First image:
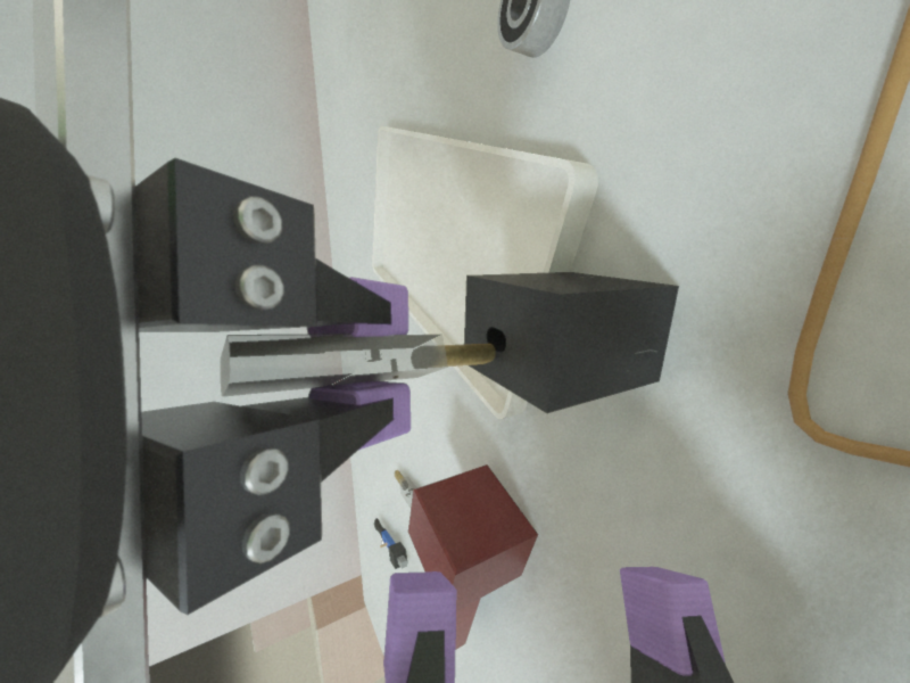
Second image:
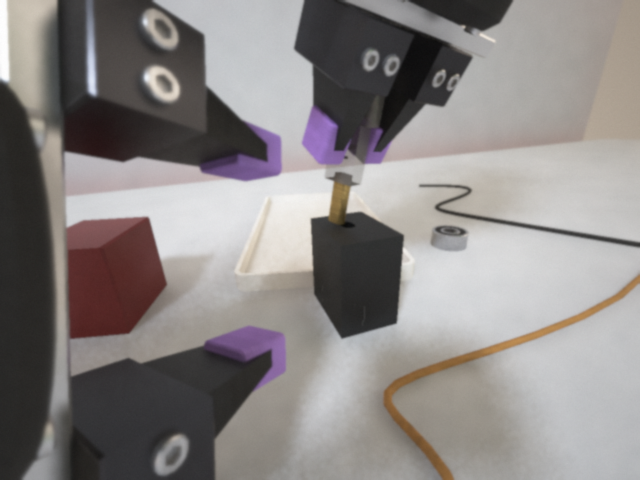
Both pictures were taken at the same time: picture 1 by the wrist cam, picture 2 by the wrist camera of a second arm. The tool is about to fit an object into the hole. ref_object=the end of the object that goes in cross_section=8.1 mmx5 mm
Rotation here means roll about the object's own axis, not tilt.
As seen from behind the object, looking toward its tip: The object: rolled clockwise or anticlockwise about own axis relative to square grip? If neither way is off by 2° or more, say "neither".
Anticlockwise

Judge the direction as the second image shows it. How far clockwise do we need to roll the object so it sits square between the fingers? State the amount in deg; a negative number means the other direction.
14

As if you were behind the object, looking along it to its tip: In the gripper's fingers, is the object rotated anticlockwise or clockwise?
Anticlockwise

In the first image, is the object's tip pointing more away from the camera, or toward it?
Away
